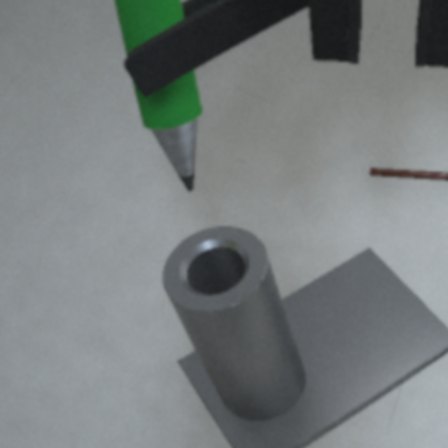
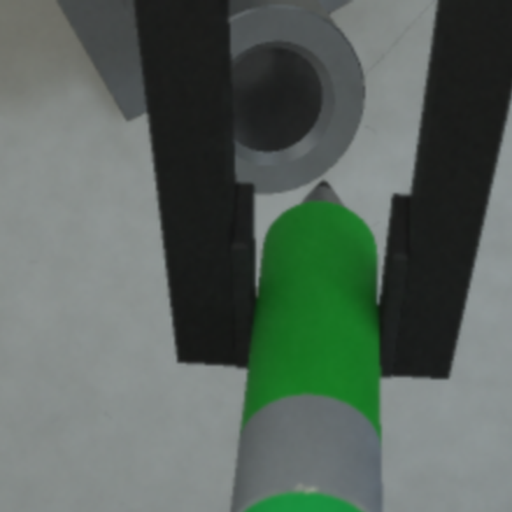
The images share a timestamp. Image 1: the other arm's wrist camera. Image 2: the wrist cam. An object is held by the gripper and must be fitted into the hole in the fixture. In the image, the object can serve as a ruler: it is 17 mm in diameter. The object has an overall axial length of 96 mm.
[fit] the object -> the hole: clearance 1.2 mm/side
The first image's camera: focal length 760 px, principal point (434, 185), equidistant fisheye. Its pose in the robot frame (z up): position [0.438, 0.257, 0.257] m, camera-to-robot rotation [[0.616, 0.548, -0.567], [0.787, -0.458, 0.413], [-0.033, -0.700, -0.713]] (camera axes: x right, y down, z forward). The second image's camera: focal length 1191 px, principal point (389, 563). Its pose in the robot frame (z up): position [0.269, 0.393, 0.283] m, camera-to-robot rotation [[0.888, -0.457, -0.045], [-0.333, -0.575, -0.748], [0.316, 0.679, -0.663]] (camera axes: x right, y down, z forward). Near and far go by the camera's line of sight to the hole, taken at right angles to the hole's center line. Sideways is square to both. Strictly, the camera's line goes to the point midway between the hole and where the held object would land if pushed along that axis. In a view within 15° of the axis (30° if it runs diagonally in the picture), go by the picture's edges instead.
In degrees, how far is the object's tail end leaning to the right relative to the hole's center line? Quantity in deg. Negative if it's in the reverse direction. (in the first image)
+5
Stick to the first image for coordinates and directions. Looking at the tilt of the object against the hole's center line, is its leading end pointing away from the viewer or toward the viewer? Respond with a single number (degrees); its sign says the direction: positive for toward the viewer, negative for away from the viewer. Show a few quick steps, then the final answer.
If it were straight, the object would be seen about 48° from end-on
It's seen about 65° from end-on
Its tail end leans 65 - 48 = 17° away from the viewer, so its leading end points toward the viewer
Answer: +17
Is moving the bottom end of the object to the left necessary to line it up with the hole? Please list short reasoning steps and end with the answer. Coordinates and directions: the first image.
Leading end at (190, 190), hole at (214, 266)
Gap along the axis ≈ 33.6 mm
Pushed straight in, it lands at (218, 264)
Its miss has a component of 4.7 px to the right
Scale that way ≈ 3.13 px/mm
Offset = 4.7 / 3.13 = 1.5 mm
Answer: yes
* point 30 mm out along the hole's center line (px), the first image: (189, 201)
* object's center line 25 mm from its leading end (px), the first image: (170, 109)
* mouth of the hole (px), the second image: (274, 105)
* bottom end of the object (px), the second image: (323, 185)
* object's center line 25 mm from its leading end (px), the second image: (319, 262)
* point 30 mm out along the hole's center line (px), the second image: (320, 182)
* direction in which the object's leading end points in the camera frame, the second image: [-0.02, -0.69, 0.73]
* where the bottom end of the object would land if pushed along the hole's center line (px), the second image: (271, 98)
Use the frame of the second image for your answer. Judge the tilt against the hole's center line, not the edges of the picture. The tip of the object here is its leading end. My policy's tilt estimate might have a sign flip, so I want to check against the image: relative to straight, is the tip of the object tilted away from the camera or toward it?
The tip is tilted away from the camera.
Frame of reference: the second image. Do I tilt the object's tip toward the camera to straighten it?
Yes.
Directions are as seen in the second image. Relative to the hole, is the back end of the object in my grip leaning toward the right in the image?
No
